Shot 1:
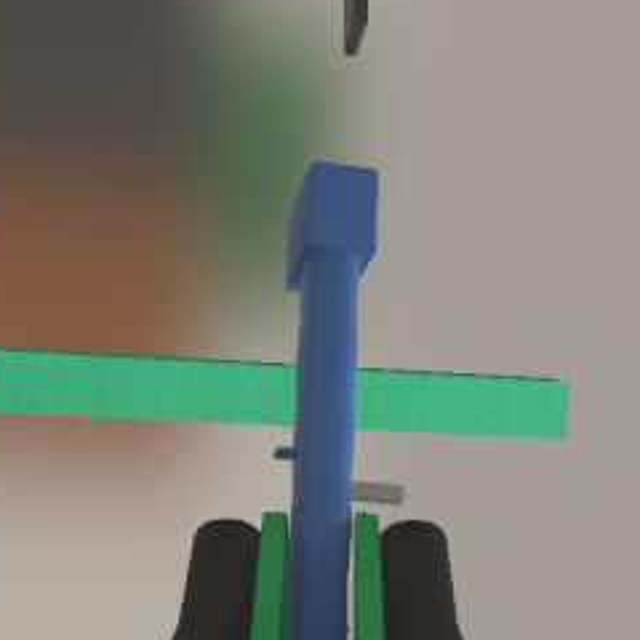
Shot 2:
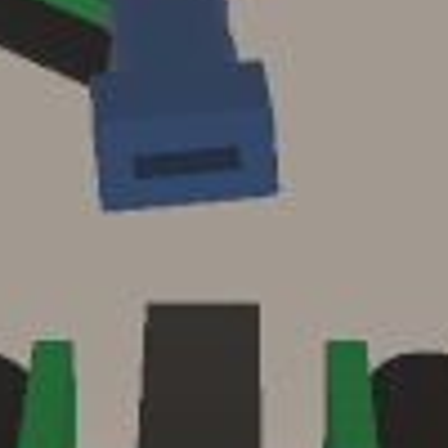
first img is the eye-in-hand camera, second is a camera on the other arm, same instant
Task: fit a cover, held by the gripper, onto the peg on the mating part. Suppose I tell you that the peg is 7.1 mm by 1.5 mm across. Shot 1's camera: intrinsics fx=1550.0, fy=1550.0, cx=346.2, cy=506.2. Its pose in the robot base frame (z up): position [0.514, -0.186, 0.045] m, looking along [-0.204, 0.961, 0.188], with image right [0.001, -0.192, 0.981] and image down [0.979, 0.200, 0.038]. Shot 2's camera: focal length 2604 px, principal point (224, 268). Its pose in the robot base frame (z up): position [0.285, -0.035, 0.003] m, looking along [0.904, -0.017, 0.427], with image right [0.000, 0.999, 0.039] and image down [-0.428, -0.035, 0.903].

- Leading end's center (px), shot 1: (332, 192)
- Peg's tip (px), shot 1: (355, 41)
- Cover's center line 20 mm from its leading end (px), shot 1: (325, 375)
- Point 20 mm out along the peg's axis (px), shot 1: (354, 219)
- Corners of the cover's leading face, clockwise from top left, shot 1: (312, 158), (380, 168), (351, 223), (288, 214)
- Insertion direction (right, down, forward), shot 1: [0.01, -0.98, 0.20]
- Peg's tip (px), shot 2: (202, 310)
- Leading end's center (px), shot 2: (186, 162)
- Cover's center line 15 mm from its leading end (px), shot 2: (175, 75)
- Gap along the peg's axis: 17.7 mm
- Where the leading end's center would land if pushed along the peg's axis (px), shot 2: (183, 274)
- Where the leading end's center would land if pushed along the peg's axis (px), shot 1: (333, 34)

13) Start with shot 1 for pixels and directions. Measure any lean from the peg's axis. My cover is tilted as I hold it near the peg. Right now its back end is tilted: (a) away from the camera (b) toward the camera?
b

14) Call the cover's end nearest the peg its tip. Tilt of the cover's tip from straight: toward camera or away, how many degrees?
Away, 4°

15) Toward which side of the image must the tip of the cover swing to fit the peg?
Left

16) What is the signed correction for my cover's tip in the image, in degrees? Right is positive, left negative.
-2°

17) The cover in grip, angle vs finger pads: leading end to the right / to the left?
Right

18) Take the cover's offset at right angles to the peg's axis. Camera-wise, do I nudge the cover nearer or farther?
farther

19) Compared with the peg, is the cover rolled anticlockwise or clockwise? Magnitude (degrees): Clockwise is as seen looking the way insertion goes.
4° clockwise

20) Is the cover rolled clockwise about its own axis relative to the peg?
Yes

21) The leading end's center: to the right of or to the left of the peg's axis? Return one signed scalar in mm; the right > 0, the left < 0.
-2.3

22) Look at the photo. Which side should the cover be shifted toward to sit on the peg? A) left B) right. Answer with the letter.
B

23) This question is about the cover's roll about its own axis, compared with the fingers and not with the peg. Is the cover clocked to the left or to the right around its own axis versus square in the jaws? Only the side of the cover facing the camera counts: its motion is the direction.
Right

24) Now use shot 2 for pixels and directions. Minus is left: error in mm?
-1.3 mm
